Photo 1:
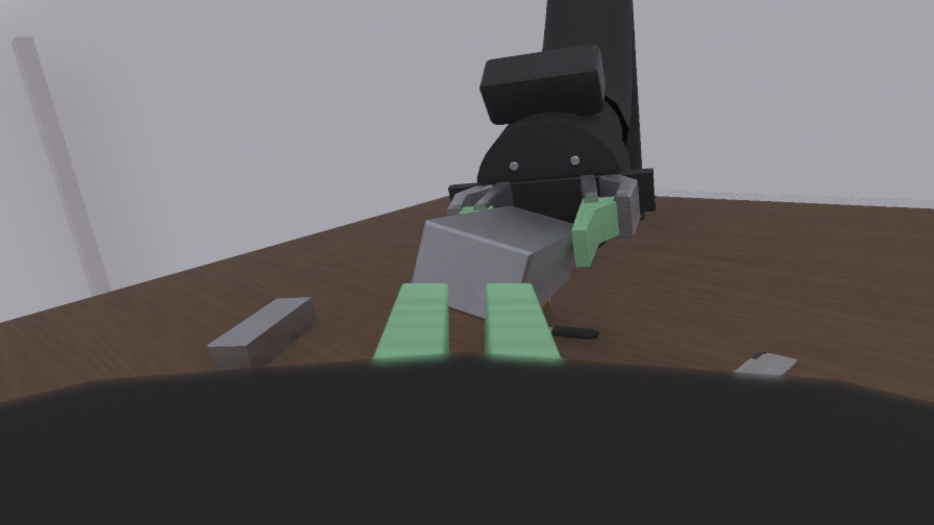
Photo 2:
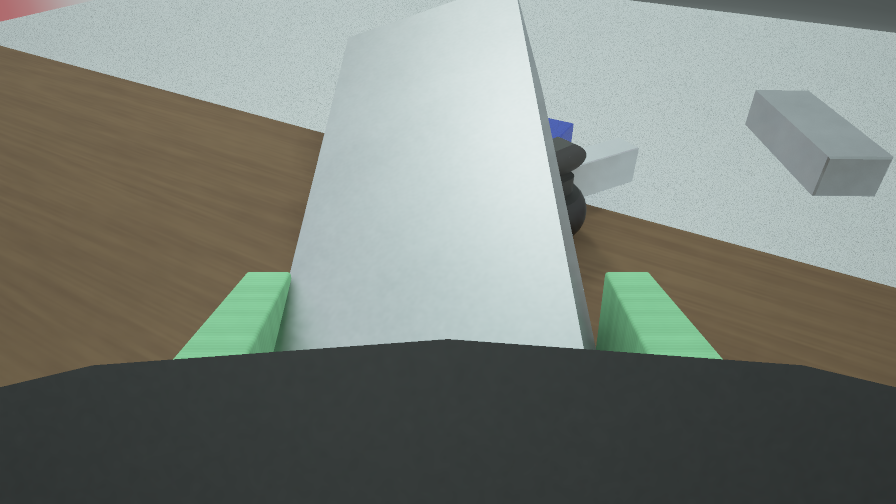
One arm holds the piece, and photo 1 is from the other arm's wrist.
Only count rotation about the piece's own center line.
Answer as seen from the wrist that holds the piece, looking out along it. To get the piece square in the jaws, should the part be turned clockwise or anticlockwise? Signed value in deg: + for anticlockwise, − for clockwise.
-19

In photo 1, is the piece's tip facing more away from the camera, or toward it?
toward

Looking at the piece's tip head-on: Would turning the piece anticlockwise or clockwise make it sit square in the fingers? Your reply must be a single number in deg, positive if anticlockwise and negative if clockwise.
19
